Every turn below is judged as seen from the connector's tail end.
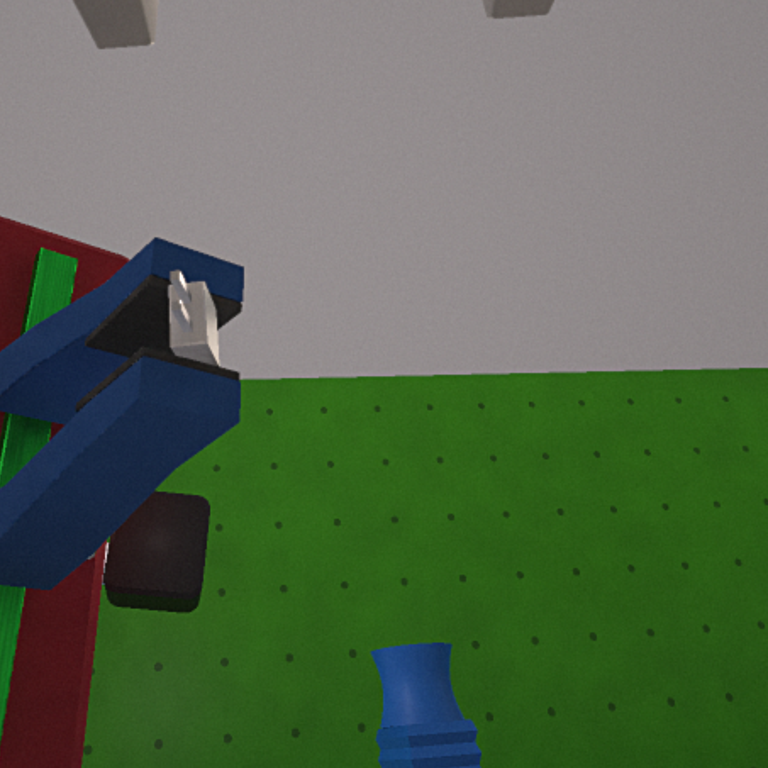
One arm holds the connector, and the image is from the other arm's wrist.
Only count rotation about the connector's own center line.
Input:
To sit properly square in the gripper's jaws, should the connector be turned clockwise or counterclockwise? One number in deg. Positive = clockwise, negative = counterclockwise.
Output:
-5

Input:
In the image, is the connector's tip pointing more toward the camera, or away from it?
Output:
Toward
